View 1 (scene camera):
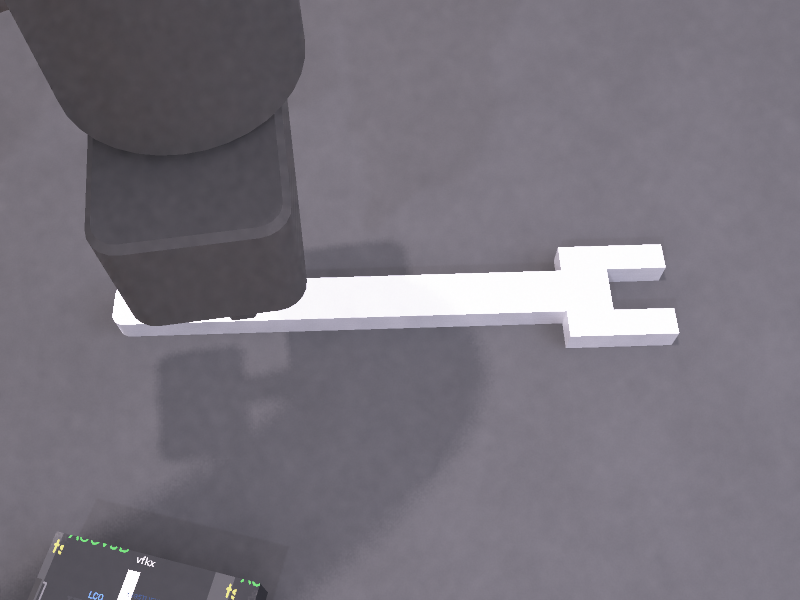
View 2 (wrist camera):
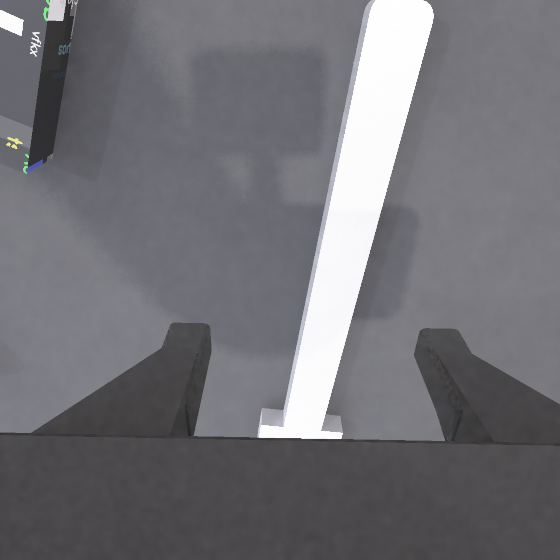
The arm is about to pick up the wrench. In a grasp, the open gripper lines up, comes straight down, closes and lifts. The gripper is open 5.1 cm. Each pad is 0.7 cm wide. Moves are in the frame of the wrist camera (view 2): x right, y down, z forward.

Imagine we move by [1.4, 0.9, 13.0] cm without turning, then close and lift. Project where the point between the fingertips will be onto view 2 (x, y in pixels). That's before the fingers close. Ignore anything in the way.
[320, 323]

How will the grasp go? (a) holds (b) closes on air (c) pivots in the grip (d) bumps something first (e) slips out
a
